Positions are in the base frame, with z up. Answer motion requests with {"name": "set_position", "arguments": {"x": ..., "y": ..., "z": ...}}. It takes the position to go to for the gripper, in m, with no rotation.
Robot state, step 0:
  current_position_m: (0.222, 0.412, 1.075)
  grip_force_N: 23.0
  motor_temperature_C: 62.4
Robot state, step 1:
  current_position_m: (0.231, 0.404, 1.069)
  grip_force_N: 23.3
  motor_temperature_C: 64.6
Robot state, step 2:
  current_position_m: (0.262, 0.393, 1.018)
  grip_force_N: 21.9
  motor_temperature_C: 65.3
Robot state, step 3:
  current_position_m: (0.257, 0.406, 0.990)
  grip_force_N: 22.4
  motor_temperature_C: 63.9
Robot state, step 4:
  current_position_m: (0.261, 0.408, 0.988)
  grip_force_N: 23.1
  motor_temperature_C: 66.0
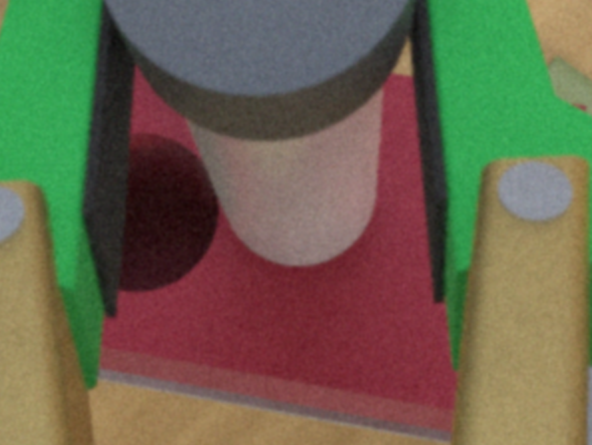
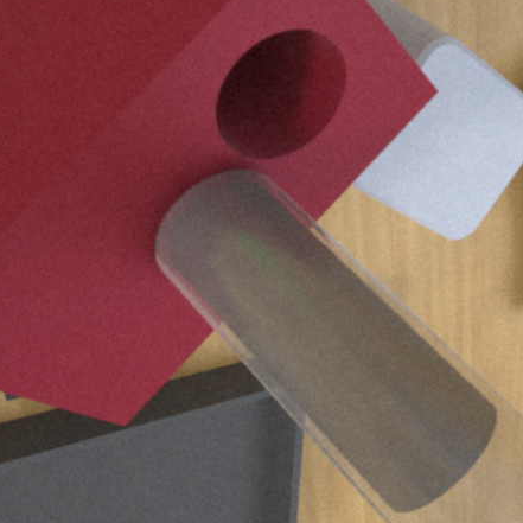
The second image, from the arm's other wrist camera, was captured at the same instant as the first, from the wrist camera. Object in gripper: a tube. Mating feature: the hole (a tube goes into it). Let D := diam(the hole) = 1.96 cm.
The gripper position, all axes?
(0.261, 0.408, 0.988)
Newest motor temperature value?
66.0 C
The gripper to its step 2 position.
{"name": "set_position", "arguments": {"x": 0.262, "y": 0.393, "z": 1.018}}
